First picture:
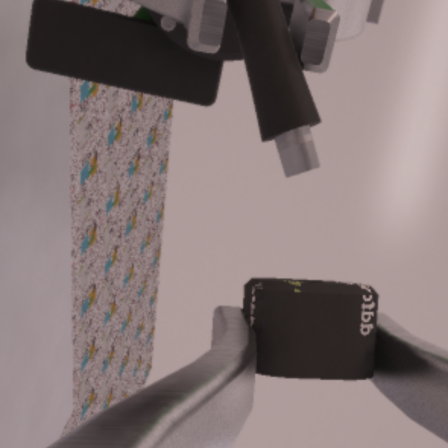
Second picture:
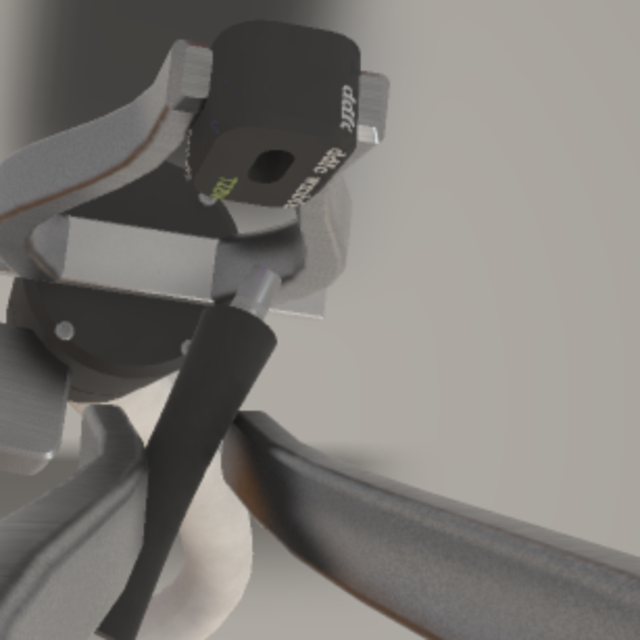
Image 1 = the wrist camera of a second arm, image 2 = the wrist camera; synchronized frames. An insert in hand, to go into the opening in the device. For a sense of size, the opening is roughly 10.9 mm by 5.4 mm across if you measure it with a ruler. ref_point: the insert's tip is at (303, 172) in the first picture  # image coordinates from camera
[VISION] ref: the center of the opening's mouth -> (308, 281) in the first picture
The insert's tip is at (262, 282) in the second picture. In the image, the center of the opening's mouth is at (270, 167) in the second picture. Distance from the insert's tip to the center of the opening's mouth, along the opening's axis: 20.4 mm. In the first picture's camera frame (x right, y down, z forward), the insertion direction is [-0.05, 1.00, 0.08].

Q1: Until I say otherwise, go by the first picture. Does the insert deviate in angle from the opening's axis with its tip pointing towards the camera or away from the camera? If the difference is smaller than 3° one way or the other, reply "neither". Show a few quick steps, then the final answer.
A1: If it were straight, the insert would be seen about 97° from end-on
It's seen about 91° from end-on
Its back end leans 97 - 91 = 6° towards the camera, so its tip points away from the camera
Answer: away
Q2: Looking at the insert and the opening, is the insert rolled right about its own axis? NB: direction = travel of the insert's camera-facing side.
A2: yes
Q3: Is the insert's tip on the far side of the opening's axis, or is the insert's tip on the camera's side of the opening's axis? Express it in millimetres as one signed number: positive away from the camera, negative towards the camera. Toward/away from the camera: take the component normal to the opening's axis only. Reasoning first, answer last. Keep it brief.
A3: The first picture: tip at (303, 172), opening at (308, 281)
The second picture: tip at (262, 282), opening at (270, 167)
Let g be the gap along the axis, d the offset away from the first picture's camera, and s the offset to the right in the first picture
s ≈ -2.3 mm
In the first picture it looks 20.5 mm out along the axis: 1.0 g + 0.03 d = 20.5
In the second picture it looks -0.1 mm across the axis (right is positive): 0.47 d + 0.88 s = -0.1
Solving: g = 20.4 mm, d = 4.1 mm
Answer: +4.1
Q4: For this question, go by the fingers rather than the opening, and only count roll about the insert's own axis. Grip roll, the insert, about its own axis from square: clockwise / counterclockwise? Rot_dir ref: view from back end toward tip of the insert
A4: counterclockwise
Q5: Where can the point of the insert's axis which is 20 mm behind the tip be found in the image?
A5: (272, 67)
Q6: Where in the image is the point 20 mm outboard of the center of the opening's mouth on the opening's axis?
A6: (315, 172)
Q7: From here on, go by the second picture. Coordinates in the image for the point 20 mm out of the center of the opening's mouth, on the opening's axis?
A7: (261, 292)
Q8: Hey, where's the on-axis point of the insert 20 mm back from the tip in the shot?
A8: (202, 404)
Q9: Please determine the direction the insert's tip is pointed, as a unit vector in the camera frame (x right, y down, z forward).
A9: [0.45, -0.86, 0.23]
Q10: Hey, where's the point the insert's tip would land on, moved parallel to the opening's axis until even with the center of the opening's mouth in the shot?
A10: (271, 151)
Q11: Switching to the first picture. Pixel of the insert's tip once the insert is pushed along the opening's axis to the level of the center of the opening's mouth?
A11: (296, 279)
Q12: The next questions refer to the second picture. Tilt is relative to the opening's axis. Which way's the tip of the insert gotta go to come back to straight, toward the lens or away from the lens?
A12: Toward
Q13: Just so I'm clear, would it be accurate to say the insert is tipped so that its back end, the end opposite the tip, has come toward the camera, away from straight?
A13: Yes
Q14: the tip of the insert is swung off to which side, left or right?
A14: right
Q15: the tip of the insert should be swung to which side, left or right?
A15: left
